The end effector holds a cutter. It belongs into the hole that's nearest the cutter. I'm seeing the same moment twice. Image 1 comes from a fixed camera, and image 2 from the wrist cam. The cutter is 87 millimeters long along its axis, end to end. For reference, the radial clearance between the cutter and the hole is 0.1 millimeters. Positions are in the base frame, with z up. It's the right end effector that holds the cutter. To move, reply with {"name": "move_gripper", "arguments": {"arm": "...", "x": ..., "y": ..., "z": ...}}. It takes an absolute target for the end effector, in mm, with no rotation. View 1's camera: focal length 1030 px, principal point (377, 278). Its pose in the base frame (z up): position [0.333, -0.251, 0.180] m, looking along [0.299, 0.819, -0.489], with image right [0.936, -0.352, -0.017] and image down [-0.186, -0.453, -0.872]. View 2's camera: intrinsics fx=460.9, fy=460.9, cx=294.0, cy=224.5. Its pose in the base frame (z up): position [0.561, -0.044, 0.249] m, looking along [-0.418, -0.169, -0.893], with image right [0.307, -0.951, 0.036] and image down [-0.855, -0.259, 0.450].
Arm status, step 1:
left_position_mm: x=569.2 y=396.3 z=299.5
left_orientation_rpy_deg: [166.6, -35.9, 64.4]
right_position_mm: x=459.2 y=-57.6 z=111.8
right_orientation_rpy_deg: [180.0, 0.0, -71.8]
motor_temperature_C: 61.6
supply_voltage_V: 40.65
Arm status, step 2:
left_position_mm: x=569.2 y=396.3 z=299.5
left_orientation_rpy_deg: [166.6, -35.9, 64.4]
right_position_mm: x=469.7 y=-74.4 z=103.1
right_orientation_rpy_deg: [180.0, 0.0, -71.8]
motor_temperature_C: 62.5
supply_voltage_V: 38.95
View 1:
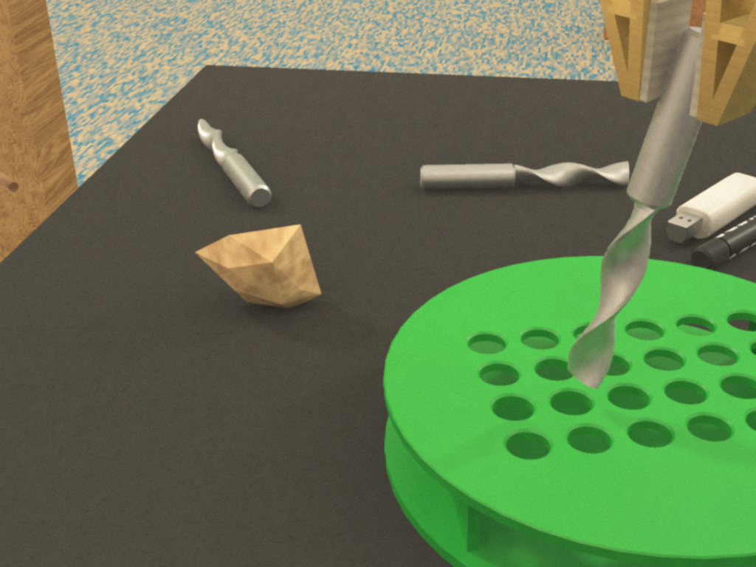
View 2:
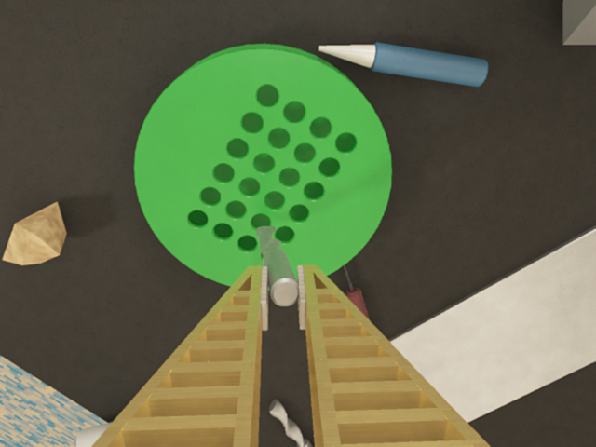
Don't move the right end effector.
{"name": "move_gripper", "arguments": {"arm": "right", "x": 469.7, "y": -74.4, "z": 103.1}}
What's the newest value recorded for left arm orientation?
[166.6, -35.9, 64.4]
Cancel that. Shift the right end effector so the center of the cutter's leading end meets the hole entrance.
{"name": "move_gripper", "arguments": {"arm": "right", "x": 468.8, "y": -71.7, "z": 94.3}}
